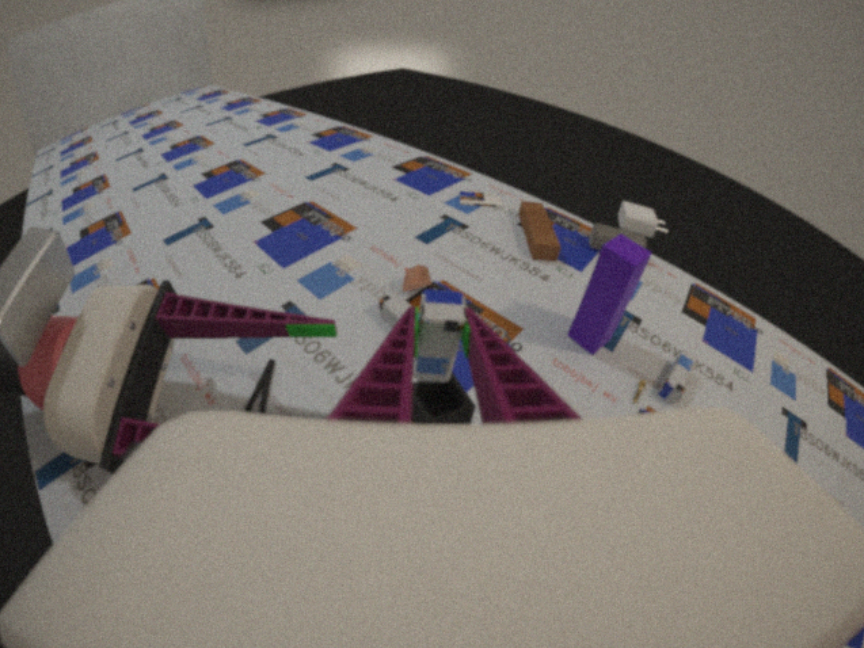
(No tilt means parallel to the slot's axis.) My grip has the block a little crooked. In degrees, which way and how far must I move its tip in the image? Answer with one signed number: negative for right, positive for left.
-3°
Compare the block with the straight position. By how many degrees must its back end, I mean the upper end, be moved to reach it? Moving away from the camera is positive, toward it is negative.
+5°
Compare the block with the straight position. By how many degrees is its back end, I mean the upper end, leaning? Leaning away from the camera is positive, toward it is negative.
-5°
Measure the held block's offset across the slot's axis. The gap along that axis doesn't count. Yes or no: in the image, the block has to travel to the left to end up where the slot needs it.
No
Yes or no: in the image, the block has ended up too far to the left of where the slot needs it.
Yes
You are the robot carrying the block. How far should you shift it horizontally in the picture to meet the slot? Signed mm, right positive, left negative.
+5.5 mm
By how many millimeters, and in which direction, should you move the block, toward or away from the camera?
2.5 mm toward the camera
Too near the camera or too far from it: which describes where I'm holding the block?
Too far from it.
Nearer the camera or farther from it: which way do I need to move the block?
Nearer the camera.
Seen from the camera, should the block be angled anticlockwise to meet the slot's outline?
Yes
